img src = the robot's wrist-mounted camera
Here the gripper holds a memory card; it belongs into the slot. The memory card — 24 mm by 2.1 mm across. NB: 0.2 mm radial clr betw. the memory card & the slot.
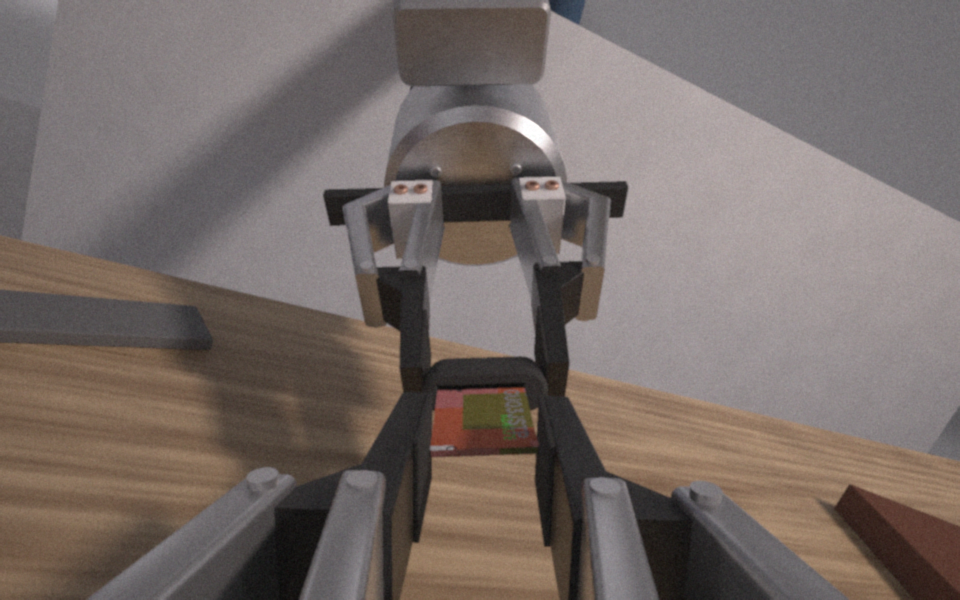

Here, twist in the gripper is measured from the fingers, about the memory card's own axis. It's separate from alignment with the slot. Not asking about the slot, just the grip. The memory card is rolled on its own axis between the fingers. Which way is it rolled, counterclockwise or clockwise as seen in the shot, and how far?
Counterclockwise, 3°
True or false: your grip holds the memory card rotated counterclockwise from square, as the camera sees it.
True
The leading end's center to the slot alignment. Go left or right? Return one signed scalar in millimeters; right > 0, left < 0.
0
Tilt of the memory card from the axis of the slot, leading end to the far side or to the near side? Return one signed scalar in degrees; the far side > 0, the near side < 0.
-8
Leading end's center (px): [481, 392]
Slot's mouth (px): [480, 389]
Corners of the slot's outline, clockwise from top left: [436, 386], [523, 383], [523, 392], [437, 395]
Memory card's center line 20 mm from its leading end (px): [483, 426]
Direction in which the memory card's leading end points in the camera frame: [-0.02, -0.25, 0.97]
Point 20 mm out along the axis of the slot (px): [481, 411]
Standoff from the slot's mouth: 3 mm
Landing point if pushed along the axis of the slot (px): [480, 389]
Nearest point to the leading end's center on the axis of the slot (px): [480, 392]
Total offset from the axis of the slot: 0 mm
